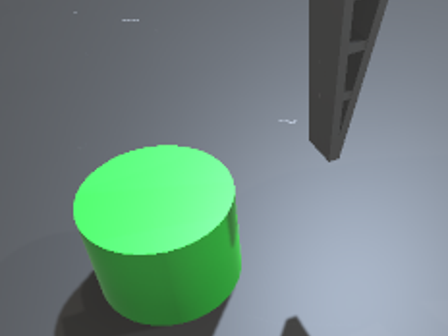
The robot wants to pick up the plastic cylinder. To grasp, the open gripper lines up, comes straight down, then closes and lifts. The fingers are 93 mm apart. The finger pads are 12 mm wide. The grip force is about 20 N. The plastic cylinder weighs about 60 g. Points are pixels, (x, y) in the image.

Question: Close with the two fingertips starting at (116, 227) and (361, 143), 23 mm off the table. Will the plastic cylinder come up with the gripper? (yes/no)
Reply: no
